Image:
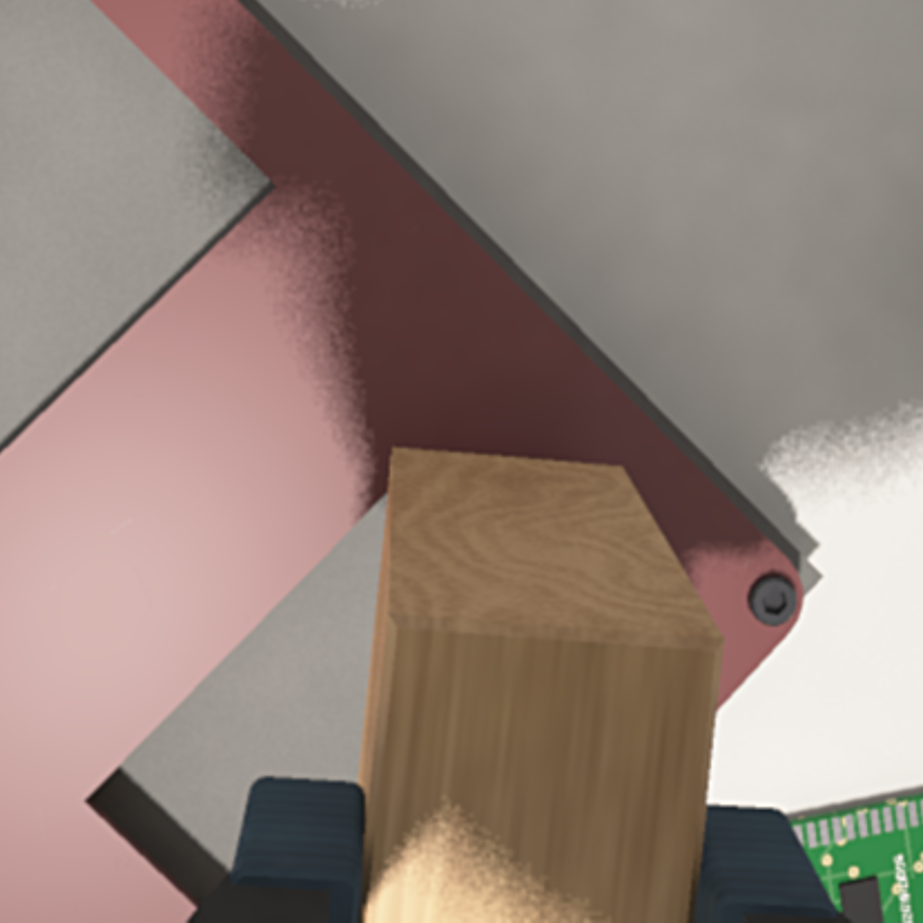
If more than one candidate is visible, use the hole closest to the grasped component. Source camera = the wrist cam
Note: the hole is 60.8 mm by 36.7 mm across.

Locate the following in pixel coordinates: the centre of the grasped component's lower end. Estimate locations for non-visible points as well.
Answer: (485, 663)

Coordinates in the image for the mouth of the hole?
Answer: (352, 722)

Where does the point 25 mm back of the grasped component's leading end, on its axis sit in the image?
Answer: (498, 753)

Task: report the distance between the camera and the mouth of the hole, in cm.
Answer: 20.8 cm

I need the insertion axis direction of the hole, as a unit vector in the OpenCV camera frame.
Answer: [-0.14, 0.03, 0.99]

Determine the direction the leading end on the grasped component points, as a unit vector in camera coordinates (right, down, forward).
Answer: [-0.09, -0.02, 1.00]

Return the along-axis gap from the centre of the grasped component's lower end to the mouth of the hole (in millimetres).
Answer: 11.4

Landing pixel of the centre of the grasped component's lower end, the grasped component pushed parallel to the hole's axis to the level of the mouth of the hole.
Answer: (476, 634)

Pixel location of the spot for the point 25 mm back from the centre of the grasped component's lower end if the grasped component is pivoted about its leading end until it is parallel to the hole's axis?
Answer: (509, 743)

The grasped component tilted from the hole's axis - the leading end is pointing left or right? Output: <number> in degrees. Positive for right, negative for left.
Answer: 3

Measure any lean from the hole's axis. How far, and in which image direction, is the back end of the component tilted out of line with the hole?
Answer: 3° to the left

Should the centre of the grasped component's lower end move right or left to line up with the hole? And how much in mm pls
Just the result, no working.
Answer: 18.1 mm left

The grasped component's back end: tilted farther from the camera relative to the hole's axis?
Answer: Yes

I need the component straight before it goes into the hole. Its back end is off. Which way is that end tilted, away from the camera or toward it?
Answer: Away from the camera.

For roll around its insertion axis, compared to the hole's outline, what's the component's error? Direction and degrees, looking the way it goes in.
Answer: Counterclockwise 40°

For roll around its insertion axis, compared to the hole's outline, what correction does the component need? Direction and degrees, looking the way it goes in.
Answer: Clockwise 40°

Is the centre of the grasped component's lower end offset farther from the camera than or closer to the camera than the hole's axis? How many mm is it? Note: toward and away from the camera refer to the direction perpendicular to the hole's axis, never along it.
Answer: 8.0 mm closer

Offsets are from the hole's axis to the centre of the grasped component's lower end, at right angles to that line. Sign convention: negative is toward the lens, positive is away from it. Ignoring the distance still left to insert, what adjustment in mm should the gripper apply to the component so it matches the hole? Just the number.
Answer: 8.0

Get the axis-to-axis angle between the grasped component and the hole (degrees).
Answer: 4
